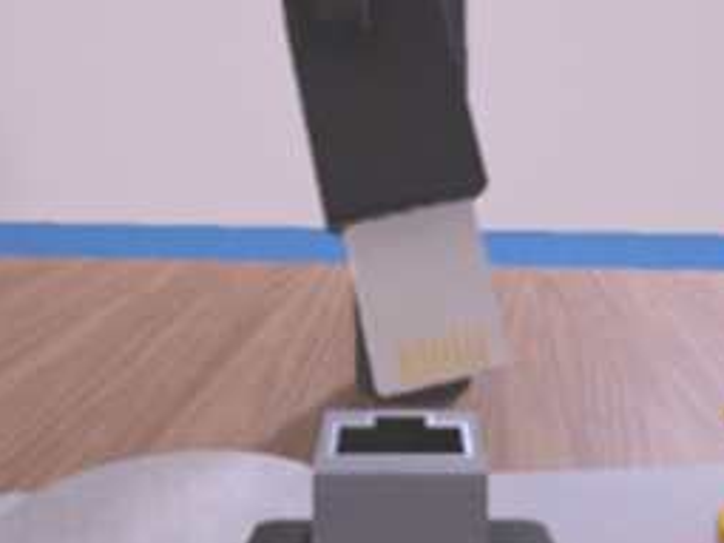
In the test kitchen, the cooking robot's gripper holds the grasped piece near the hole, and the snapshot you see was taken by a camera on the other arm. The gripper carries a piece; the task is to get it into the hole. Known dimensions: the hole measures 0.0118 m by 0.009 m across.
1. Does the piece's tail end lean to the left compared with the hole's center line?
Yes
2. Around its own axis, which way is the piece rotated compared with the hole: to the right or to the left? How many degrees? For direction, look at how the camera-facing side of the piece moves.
7° right
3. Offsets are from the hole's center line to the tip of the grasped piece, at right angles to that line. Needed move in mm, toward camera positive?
-3.2 mm
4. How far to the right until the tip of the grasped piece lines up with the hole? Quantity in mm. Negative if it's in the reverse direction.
-3.9
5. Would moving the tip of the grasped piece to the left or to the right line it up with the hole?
Left
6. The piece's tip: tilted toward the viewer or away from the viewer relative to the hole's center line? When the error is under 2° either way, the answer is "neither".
Toward
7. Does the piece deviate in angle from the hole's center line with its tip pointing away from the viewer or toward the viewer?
Toward
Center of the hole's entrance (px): (400, 439)
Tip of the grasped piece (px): (443, 380)
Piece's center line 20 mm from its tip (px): (393, 162)
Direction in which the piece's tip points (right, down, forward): [0.22, 0.94, -0.26]
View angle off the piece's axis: 86°
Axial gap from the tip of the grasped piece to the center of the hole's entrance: 6.6 mm
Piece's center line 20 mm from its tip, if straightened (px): (443, 155)
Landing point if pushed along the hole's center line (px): (443, 454)
